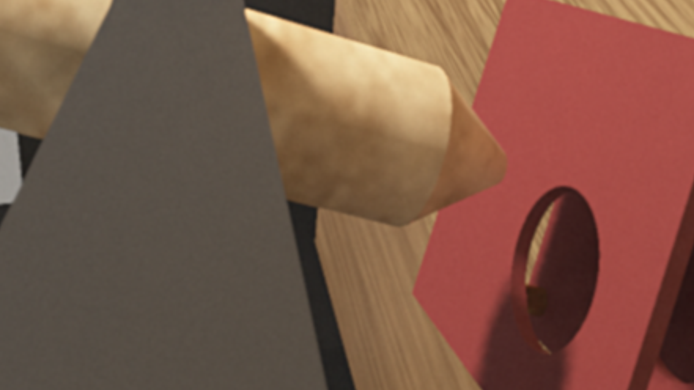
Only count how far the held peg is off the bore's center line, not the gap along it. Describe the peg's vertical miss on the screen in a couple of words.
Too far up
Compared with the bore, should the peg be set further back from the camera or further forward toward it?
Further forward
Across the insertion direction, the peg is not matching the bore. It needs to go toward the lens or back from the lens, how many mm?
Toward the lens, 1 mm.
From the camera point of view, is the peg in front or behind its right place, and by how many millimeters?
Behind, 1 mm
